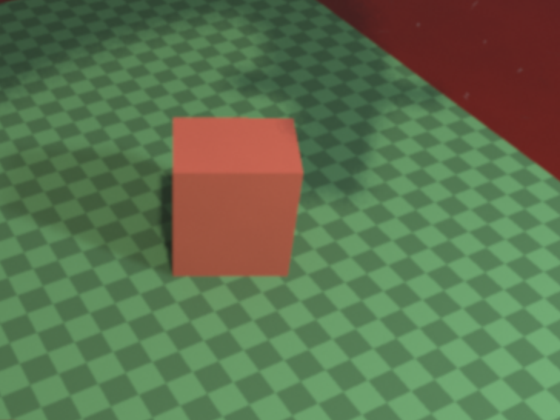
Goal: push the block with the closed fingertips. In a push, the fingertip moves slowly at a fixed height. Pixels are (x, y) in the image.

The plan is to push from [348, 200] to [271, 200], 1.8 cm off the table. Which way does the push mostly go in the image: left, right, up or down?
left

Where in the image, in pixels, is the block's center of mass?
[231, 198]

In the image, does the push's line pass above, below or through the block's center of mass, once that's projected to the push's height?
Above it

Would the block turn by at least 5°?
Yes
